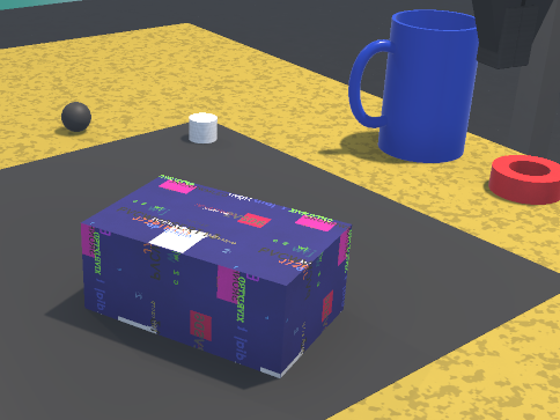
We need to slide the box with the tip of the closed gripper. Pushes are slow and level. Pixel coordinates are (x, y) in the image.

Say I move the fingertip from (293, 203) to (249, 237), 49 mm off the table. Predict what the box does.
It slides, and turns clockwise by about 15° (seen from above).
